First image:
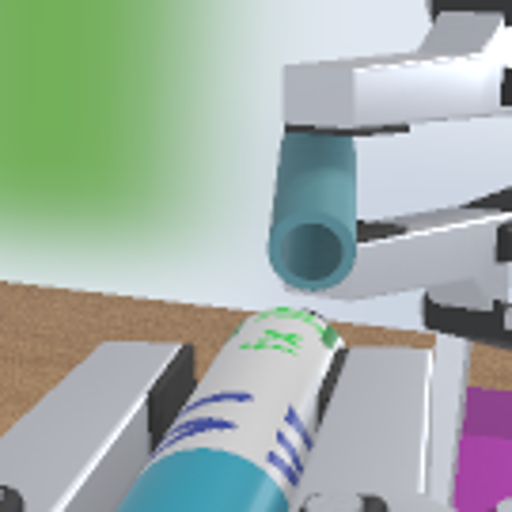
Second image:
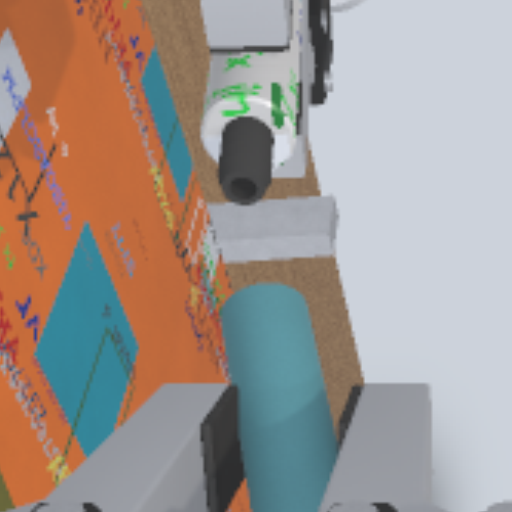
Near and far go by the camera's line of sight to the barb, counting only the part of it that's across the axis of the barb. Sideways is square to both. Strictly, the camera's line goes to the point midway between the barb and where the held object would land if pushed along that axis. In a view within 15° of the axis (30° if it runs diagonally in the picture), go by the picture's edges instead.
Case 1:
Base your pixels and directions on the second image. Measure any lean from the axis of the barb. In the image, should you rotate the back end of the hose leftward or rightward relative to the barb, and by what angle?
Leftward, 11°
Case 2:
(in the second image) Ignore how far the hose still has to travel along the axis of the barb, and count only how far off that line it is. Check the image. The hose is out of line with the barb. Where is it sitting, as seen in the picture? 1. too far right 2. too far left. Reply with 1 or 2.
1
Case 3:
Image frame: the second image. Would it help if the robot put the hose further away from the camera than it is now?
No
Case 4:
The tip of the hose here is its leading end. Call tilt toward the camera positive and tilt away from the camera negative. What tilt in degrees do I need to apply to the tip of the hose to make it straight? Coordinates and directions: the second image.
-4°
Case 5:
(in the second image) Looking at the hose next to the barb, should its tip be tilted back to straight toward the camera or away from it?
Its tip should be tilted back away from the camera.
